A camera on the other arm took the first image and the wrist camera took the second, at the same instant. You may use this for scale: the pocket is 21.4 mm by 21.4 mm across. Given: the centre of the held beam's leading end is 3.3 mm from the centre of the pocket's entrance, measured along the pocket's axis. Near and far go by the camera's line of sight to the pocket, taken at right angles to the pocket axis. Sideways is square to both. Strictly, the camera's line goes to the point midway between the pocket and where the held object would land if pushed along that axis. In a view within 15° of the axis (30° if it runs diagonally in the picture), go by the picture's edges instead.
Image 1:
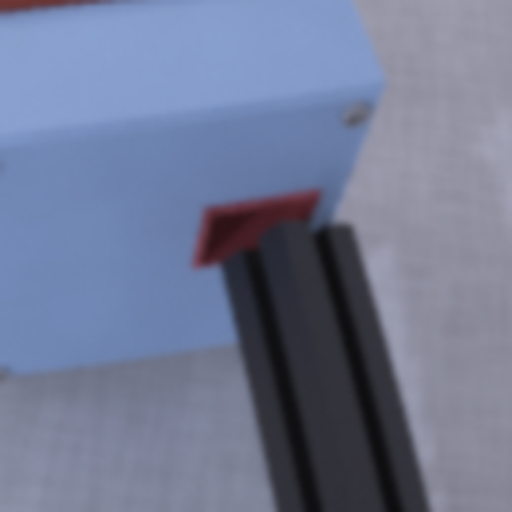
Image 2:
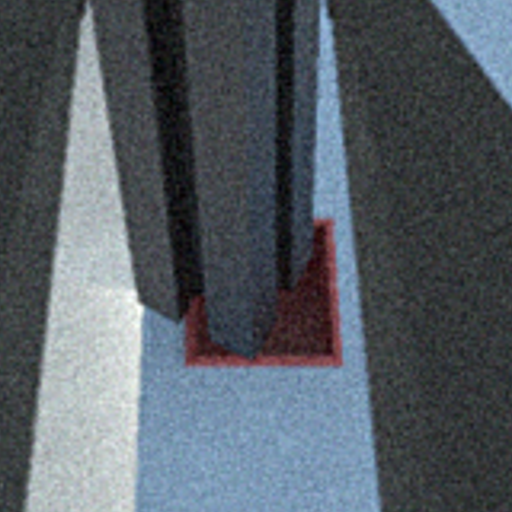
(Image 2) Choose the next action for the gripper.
Tilt the held beam's rear end 7 degrees toward the viewer, pivoting on its tip. Twist it 29 degrees anticlockwise, as seen from its rear end. Move the held beam 5.6 mm to the right. Then slide it straight in.
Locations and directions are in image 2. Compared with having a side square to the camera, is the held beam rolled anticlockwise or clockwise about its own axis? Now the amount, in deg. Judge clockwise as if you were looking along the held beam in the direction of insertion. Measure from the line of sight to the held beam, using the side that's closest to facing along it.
31 degrees clockwise
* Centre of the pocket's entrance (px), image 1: [256, 234]
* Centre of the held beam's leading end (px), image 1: [286, 243]
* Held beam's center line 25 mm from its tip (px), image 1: [316, 358]
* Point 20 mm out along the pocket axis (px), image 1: [279, 321]
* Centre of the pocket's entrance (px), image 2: [261, 287]
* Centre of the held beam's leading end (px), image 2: [225, 279]
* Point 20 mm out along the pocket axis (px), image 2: [263, 232]
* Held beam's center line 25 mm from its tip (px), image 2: [220, 188]
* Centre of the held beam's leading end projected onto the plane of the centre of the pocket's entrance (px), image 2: [226, 287]
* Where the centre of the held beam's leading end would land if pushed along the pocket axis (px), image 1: [281, 229]
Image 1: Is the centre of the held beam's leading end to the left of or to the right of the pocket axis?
Right
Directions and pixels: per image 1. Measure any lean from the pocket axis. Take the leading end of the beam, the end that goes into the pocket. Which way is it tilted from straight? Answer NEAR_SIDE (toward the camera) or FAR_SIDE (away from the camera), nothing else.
NEAR_SIDE
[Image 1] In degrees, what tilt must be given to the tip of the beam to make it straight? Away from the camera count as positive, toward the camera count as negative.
+7°
